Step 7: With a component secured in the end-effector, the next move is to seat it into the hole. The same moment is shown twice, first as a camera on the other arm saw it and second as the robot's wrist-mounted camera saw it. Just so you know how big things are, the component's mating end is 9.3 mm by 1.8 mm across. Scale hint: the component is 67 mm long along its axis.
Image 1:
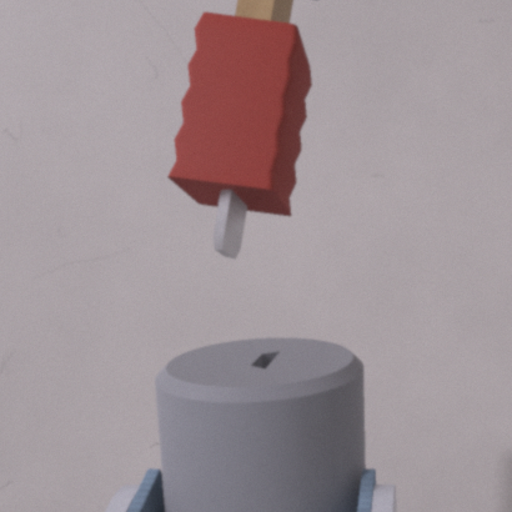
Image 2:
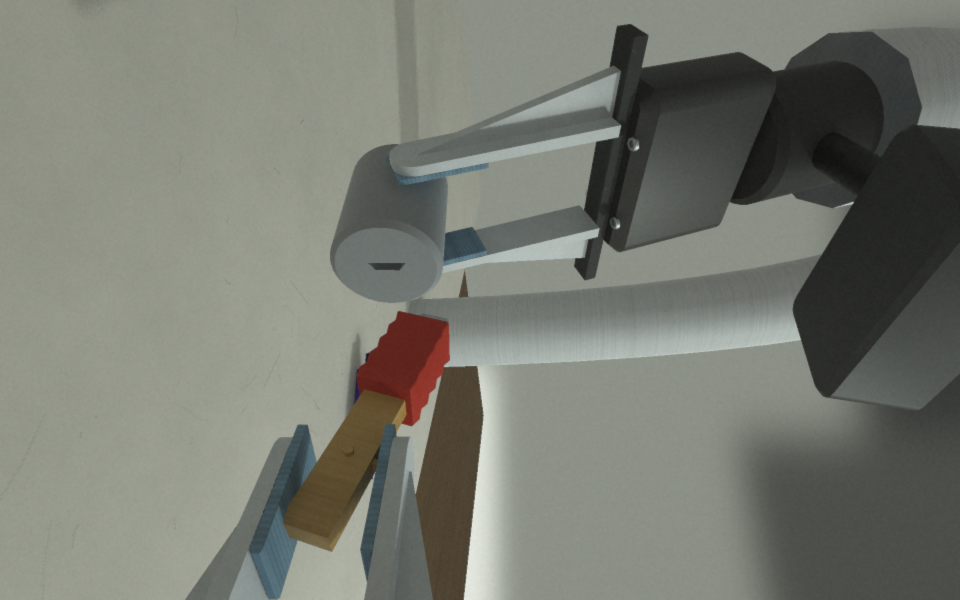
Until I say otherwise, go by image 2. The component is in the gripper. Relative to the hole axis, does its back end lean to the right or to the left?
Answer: Left
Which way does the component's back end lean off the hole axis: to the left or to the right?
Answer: Left
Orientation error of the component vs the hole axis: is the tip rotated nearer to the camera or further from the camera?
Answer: Further
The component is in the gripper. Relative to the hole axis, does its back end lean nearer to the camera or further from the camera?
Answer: Nearer
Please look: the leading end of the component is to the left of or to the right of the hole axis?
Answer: Right
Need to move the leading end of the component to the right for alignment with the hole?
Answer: No
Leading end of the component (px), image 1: (224, 253)
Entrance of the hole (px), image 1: (264, 359)
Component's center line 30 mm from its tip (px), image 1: (257, 57)
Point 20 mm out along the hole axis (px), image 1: (259, 243)
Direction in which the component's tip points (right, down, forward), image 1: [-0.13, 0.98, -0.13]
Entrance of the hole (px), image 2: (387, 266)
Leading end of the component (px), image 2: (435, 317)
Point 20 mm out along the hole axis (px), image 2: (378, 314)
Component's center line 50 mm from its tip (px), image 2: (349, 461)
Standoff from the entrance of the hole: 20.2 mm
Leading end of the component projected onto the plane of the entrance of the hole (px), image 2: (438, 269)
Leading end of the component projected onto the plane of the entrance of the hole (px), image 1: (231, 388)
